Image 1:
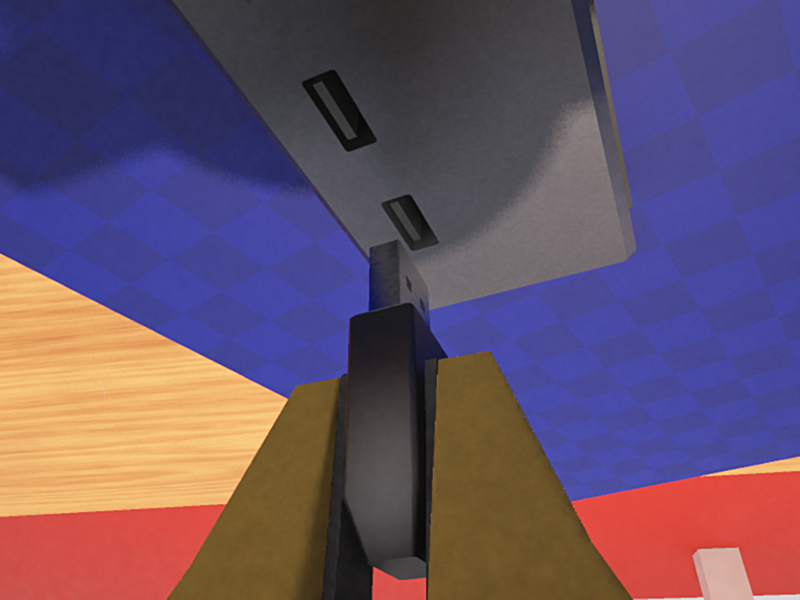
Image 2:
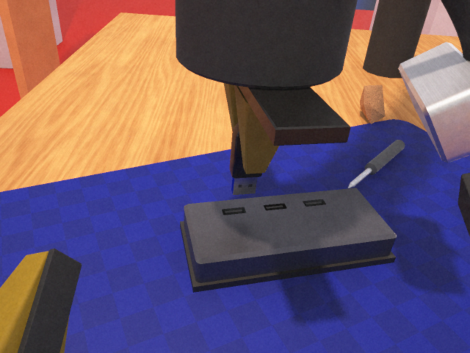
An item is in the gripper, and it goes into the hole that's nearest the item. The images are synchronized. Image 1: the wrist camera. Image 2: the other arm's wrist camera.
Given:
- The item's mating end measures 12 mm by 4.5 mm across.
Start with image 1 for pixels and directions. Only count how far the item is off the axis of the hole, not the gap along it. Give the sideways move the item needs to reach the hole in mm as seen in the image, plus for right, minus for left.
+1.7 mm
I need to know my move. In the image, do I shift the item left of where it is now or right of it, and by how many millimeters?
Right of it, 1.7 mm
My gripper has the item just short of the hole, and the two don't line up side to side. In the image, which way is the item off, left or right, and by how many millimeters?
Left, 1.7 mm
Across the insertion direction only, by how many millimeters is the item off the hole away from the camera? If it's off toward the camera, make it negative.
-3.8 mm
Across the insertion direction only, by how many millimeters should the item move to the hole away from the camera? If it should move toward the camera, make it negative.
+3.8 mm
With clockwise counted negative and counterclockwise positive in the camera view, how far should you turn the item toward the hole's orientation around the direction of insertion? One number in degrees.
+2.3°
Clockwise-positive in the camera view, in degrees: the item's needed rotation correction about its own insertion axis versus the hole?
-2.3°
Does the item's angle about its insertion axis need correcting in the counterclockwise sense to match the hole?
Yes.
